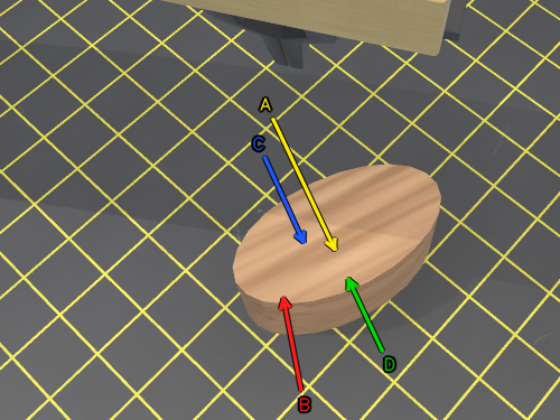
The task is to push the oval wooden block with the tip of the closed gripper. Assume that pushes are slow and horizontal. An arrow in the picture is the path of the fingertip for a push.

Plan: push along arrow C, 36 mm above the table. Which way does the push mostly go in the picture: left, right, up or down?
down

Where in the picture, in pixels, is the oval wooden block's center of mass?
[339, 251]

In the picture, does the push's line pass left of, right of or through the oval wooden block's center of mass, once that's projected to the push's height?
Left of it

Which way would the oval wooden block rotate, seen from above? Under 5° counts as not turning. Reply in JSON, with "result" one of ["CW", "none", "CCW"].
{"result": "CCW"}
